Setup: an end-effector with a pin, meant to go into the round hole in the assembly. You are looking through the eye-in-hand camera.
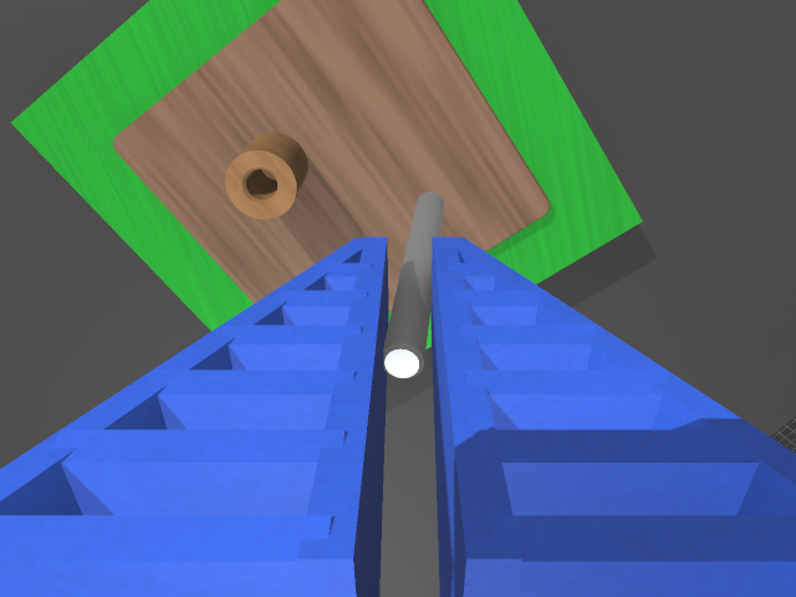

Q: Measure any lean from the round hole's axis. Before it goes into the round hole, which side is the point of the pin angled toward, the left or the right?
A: It's angled toward the right.
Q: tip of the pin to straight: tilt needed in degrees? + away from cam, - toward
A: +4°
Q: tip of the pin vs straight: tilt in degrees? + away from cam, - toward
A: -4°
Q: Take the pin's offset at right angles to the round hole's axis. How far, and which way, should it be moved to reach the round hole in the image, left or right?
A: 30.1 mm left
